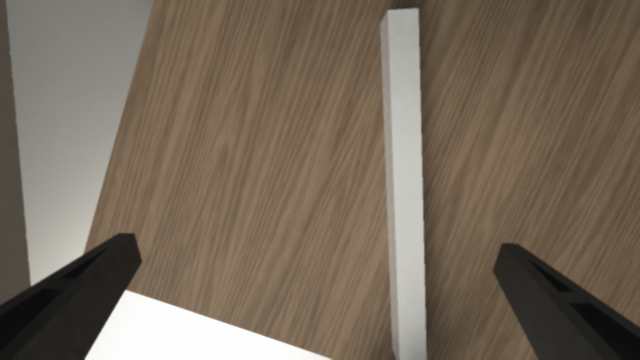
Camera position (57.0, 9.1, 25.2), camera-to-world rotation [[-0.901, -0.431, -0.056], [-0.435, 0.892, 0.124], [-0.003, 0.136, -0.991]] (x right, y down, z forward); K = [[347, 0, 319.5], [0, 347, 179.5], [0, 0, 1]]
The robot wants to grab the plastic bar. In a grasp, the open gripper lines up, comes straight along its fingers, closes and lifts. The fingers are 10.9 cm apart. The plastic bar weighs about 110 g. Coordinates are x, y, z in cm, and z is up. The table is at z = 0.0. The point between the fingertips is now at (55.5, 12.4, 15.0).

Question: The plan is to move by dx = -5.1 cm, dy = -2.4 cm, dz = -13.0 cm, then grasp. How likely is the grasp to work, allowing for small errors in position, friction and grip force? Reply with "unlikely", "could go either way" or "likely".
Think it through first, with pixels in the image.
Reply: Open fingertips: (322, 186) and (484, 190)
Their height above the table: 2.1 cm
Way in: clear.
The fingers overlap it by 0.9 cm from their tips.
Width at the pads: 1.9 cm
Once gripped, the pads press on it about 5° from head-on.
Weight: about 110 g
Center of mass: (403, 198)
The pads can hold that.
Answer: likely
